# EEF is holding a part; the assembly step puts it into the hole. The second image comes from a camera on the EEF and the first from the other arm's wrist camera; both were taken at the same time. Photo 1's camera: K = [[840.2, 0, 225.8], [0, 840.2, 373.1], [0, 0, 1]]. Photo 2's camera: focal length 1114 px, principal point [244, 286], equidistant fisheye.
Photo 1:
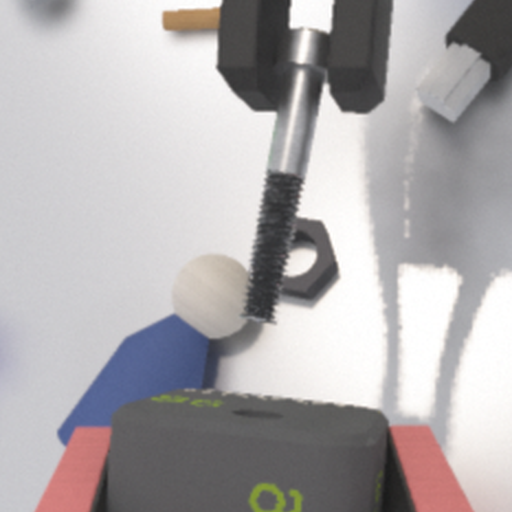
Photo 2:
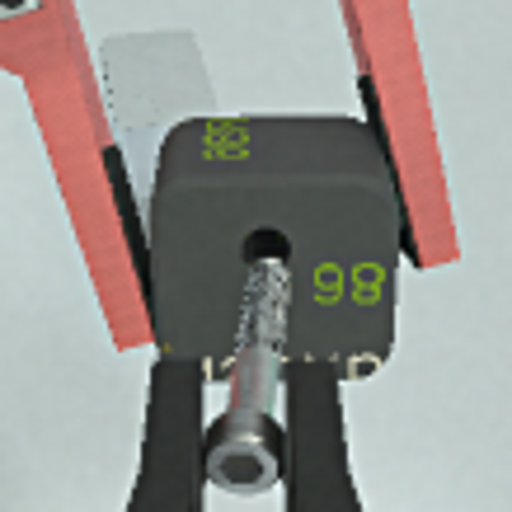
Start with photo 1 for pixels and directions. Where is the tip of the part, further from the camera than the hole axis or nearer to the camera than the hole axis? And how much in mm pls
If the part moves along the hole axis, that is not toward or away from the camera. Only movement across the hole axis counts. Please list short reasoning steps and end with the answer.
Photo 1: tip at [258, 321], hole at [258, 414]
Photo 2: tip at [269, 274], hole at [265, 250]
Let g be the gap along the axis, d the offset away from photo 1's camera, and s the offset to the right in photo 1
s ≈ -0.9 mm
In photo 1 it looks 11.0 mm out along the axis: 0.99 g + 0.14 d = 11.0
In photo 2 it looks 2.9 mm out along the axis: 0.46 g + 0.87 d + 0.17 s = 2.9
Solving: g = 11.5 mm, d = -2.6 mm
Answer: 2.6 mm nearer

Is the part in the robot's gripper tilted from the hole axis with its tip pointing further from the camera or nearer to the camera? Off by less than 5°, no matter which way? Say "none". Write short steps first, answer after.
Tip at [258, 321]
30 mm back along its center line: [306, 67]
If it were straight, that would be at [278, 60]
The difference has a component of 2.9 px further from the camera
At about 2.39 px/mm, that's 2.9 / 2.39 = 1.2 mm
Its tail end leans asin(1.2 / 30) = 2° that way, so its tip points nearer to the camera
Answer: none

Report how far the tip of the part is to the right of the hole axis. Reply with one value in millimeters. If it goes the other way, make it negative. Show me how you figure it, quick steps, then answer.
Tip at [258, 321], hole at [258, 414]
Gap along the axis ≈ 11.4 mm
Pushed straight in, it lands at [250, 416]
Its miss has a component of 7.4 px to the left
Scale that way ≈ 8.26 px/mm
Offset = 7.4 / 8.26 = 0.9 mm
Answer: -0.9

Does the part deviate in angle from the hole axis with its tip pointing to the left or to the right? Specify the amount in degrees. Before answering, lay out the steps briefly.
Tip at [258, 321]
30 mm back along its center line: [306, 67]
If it were straight, that would be at [278, 60]
The difference has a component of 28.4 px to the right
At about 8.66 px/mm, that's 28.4 / 8.66 = 3.3 mm
Its tail end leans asin(3.3 / 30) = 6° that way, so its tip points to the left
Answer: 6° left

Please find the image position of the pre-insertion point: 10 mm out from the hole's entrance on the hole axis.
[264, 333]

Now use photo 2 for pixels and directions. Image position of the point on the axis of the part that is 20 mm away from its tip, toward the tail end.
[254, 380]

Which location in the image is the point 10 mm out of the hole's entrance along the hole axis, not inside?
[267, 289]

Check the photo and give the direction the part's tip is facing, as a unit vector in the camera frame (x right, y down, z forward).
[0.10, -0.55, 0.83]

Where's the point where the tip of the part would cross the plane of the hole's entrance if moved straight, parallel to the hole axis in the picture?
[268, 230]

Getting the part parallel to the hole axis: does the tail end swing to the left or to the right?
Right

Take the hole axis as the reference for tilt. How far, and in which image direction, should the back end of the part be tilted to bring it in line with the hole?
6° to the right
